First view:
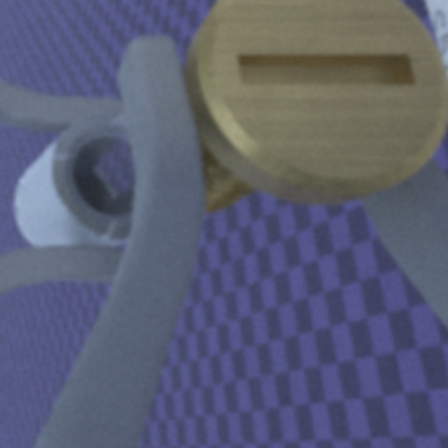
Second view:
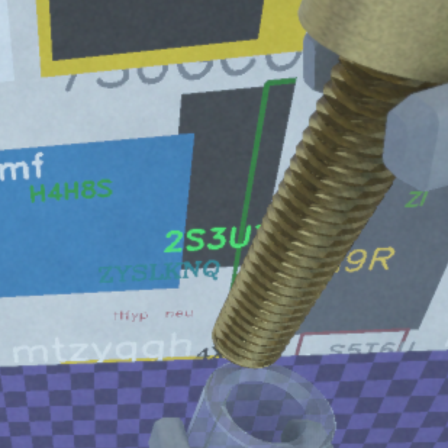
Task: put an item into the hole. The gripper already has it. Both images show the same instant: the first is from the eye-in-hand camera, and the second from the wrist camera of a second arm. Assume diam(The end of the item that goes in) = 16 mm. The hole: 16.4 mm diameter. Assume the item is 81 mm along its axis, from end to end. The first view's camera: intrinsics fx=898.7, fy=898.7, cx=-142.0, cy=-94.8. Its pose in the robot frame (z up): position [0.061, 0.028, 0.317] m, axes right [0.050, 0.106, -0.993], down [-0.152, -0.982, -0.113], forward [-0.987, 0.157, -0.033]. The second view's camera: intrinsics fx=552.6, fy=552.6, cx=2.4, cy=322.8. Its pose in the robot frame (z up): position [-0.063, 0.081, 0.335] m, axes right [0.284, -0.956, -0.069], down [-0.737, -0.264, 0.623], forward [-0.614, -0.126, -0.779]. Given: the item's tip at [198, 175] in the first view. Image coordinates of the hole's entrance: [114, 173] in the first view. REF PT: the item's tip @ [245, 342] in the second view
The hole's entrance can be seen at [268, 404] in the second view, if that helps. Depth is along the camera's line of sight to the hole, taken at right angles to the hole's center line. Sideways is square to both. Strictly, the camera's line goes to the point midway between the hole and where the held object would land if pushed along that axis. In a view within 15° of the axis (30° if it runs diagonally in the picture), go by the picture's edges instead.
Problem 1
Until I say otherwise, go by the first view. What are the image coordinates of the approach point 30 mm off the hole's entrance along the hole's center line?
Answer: [154, 147]
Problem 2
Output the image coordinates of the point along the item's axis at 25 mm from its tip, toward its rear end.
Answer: [225, 152]
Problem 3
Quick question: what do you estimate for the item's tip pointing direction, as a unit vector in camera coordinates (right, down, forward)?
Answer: [0.14, 0.43, 0.89]
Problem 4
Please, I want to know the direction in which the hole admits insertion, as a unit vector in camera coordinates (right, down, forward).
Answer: [0.02, 0.43, 0.90]
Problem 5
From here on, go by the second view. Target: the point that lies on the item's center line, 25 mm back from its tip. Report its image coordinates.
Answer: [287, 265]
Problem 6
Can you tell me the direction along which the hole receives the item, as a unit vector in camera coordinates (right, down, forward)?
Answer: [0.00, 0.72, 0.70]
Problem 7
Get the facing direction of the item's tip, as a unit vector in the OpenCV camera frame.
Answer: [0.01, 0.63, 0.78]
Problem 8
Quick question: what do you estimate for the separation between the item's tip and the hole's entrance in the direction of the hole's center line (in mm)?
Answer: 1.0
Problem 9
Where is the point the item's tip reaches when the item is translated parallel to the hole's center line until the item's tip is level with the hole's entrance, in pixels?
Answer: [243, 345]
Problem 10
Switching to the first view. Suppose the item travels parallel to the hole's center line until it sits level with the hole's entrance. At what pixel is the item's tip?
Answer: [197, 175]
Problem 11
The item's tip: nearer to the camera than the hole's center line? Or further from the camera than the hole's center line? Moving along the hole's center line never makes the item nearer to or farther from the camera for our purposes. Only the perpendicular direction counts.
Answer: Further
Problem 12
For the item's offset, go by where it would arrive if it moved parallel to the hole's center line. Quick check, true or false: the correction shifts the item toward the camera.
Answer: True
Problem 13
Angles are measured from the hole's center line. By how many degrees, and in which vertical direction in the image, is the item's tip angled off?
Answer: 3.7° down
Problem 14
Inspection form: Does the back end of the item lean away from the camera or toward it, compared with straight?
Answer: The back end leans 6.0° toward the camera.
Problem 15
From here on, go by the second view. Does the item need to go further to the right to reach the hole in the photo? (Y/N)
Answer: Y
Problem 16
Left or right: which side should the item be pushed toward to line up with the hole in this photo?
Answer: right
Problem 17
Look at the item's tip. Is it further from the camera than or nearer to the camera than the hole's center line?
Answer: Further
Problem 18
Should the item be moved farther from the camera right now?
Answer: No
